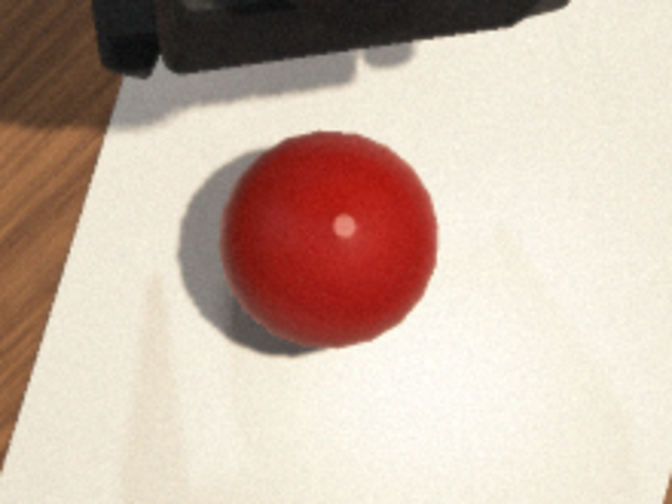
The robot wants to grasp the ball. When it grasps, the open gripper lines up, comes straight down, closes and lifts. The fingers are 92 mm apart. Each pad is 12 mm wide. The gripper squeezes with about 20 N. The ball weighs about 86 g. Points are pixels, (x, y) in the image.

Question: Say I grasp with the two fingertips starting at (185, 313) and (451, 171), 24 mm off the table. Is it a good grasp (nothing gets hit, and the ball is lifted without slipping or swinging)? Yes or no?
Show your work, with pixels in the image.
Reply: Way in: clear.
The fingers overlap it by 41 mm from their tips.
Width at the pads: 64 mm
Once gripped, the pads press on it head-on.
Weight: about 86 g
Center of mass: (327, 239), 1 mm horizontally from the middle of where it's gripped
The pads can hold that.
Answer: Yes
